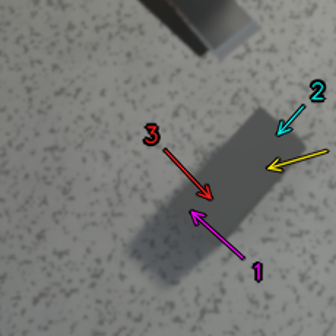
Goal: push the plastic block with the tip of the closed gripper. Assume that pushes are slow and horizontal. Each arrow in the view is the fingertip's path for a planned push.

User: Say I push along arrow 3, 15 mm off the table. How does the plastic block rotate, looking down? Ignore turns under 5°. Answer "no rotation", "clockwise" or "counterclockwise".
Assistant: counterclockwise
